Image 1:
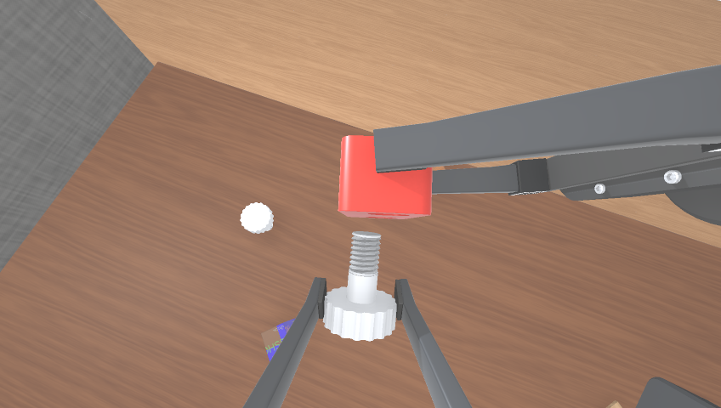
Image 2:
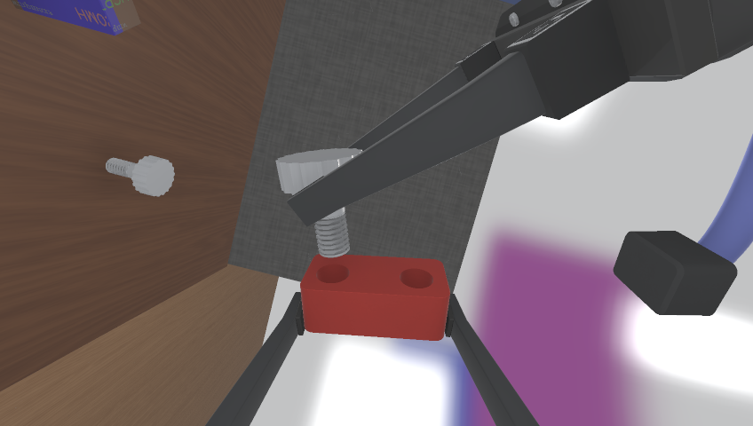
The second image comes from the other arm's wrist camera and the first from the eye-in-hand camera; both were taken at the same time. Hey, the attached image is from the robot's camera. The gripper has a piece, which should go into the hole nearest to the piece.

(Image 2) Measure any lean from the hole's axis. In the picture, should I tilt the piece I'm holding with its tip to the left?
Yes
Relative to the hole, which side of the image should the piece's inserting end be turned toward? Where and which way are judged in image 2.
Left
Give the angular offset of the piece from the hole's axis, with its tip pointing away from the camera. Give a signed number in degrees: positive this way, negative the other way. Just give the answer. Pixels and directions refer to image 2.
-4
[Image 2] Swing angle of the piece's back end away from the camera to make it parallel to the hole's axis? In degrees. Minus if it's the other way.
-4
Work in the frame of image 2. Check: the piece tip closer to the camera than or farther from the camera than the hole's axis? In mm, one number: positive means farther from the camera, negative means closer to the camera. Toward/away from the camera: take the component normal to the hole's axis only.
7
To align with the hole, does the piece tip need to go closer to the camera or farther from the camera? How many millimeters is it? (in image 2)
Closer, 7 mm
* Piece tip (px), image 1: (366, 233)
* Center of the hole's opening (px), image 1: (381, 217)
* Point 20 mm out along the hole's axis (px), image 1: (379, 255)
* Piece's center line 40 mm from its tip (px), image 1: (360, 307)
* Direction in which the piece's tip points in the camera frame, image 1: [0.09, -1.00, -0.04]
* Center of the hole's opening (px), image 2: (332, 273)
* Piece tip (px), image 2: (334, 250)
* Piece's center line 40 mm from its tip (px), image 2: (323, 172)
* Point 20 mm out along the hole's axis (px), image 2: (331, 237)
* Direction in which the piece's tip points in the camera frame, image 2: [0.08, 0.93, 0.35]
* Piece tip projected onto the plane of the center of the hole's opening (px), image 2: (335, 265)
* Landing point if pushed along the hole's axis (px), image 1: (367, 217)
